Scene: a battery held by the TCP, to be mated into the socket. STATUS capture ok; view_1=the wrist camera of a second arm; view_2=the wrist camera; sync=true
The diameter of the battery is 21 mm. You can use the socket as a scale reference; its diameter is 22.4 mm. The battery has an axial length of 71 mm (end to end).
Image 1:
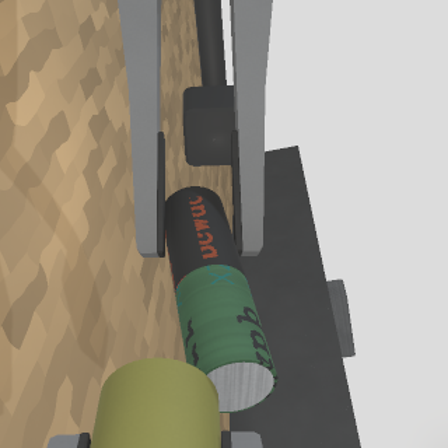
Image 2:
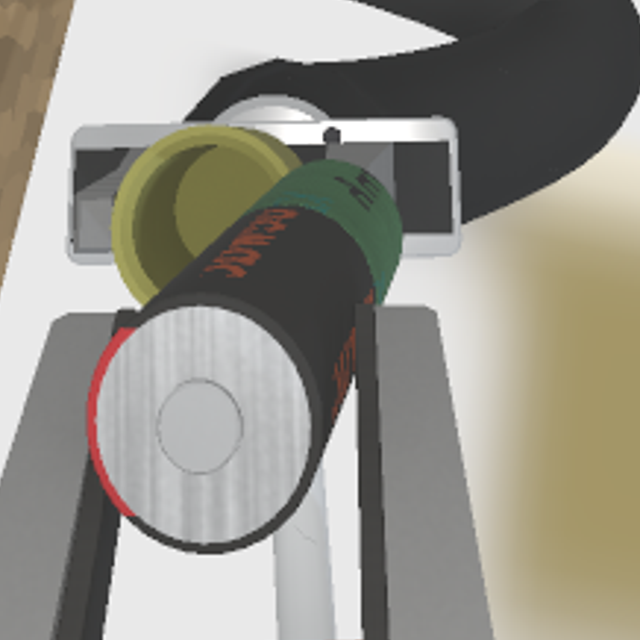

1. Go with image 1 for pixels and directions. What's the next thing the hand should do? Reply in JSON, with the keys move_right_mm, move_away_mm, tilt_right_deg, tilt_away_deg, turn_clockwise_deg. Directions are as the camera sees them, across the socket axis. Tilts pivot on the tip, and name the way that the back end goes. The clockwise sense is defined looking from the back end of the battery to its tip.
{"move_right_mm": -18.0, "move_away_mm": 1.8, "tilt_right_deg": 9, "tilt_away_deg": 8, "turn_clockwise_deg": 0}
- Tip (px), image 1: x=235, y=388
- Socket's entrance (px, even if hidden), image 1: x=159, y=401
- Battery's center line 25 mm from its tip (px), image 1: x=216, y=310
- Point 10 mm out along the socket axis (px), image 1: x=161, y=370
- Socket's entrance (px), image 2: x=207, y=225
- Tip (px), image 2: x=330, y=234
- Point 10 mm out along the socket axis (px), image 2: x=198, y=230
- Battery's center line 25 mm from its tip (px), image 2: x=298, y=281
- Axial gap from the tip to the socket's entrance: 2.4 mm
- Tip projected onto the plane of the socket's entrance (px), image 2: x=330, y=233
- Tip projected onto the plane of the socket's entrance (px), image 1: x=235, y=396
